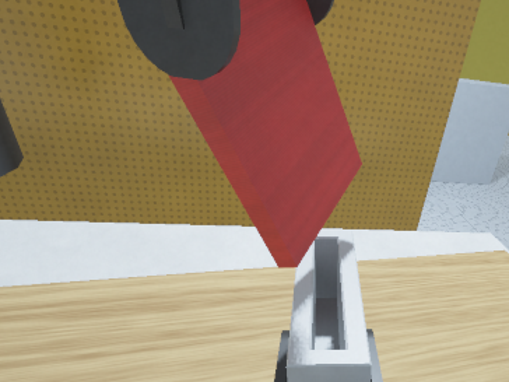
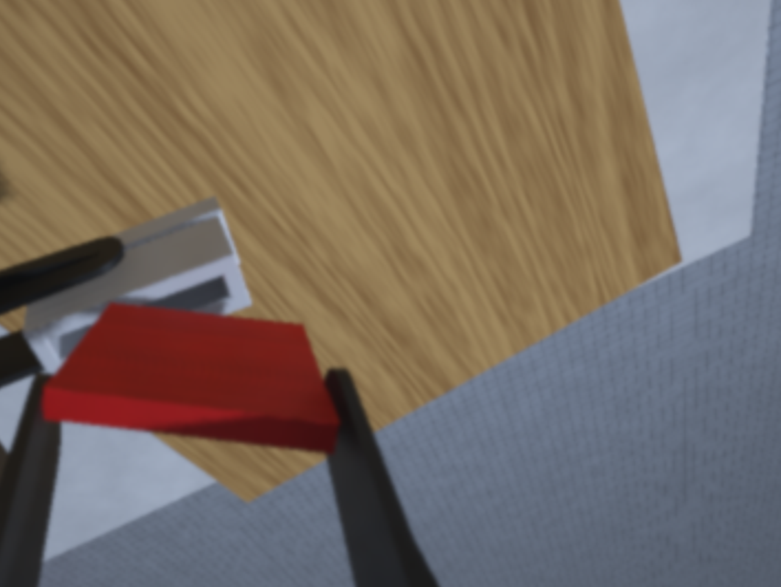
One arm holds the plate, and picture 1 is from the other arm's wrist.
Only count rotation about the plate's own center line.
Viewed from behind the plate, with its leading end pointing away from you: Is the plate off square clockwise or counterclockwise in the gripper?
Clockwise

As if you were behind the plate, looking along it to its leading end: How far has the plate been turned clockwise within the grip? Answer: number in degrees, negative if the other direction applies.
6.5

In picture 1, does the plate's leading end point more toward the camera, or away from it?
Away

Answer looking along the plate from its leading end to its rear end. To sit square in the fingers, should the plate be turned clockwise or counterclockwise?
Clockwise
